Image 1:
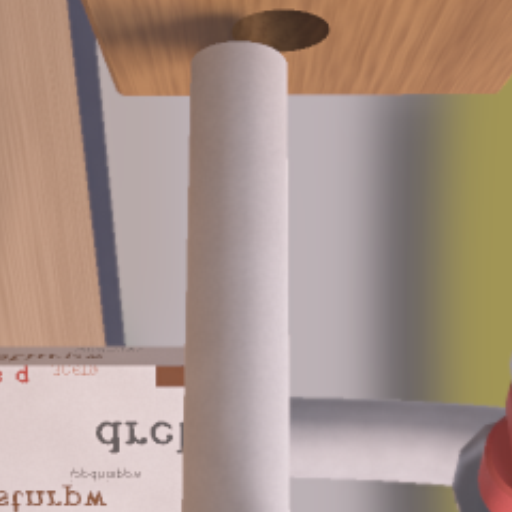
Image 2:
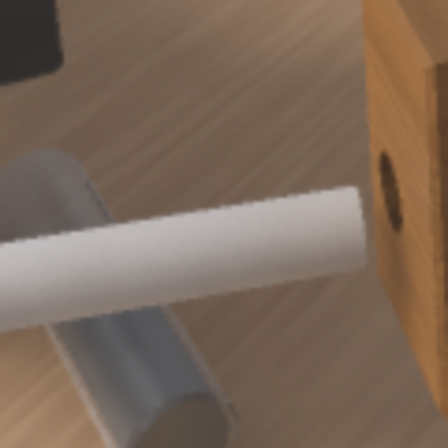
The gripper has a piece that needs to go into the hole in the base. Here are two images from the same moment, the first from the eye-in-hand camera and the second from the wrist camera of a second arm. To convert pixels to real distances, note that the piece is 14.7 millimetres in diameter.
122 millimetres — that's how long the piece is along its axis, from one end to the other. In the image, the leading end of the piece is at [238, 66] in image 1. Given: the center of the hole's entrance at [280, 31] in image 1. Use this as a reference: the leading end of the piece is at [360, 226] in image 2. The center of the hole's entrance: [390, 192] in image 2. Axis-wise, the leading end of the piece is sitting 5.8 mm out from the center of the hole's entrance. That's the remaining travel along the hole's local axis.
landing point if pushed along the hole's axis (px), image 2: [391, 219]
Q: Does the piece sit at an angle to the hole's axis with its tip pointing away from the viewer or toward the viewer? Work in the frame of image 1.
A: away
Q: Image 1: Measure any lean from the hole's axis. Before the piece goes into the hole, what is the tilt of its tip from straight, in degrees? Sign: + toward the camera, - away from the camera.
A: -6°
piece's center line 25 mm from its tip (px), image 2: [220, 250]
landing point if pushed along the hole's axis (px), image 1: [238, 30]
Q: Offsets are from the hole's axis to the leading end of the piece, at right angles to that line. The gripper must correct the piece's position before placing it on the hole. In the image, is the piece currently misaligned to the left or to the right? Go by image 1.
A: To the left
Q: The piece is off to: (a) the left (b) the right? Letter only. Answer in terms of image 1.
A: a
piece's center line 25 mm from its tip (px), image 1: [237, 222]
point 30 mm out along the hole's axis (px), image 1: [281, 223]
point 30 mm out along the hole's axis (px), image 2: [225, 229]
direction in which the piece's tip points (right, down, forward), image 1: [0.01, -0.97, 0.22]
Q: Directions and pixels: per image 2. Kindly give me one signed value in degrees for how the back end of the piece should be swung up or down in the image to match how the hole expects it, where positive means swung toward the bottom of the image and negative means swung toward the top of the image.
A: +3°
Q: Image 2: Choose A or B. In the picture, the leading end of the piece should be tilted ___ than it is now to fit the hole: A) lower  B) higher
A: B
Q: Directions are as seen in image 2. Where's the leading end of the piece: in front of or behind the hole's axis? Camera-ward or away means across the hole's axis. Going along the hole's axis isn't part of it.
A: behind
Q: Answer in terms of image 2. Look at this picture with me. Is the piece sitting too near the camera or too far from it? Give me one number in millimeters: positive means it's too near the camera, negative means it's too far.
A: -4 mm
